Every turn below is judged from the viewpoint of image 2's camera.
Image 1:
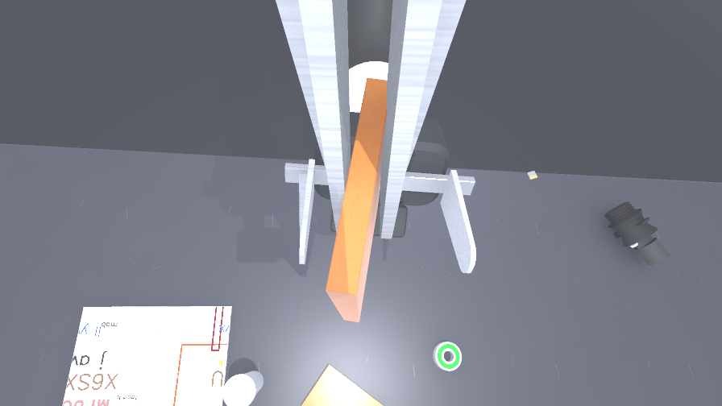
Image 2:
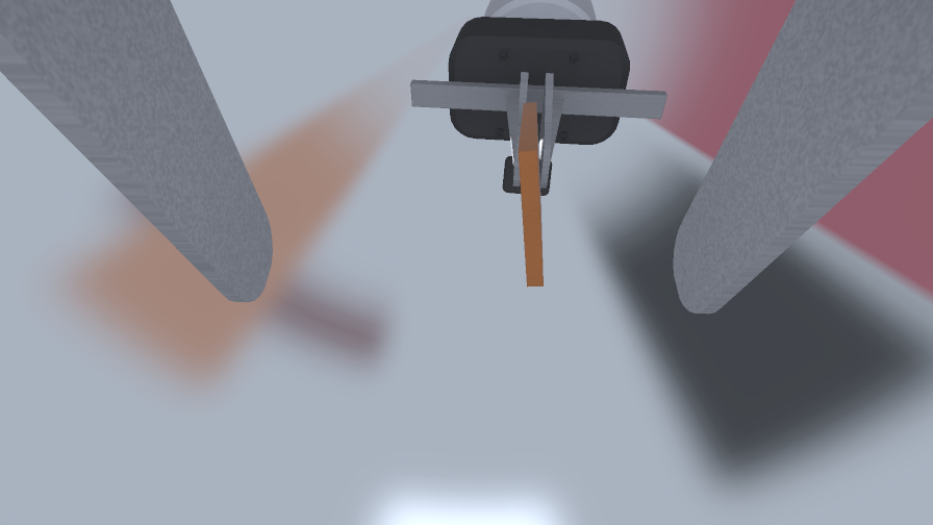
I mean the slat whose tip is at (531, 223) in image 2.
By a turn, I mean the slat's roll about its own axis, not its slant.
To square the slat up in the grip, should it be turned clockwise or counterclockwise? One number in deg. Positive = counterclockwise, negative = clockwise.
-7.9
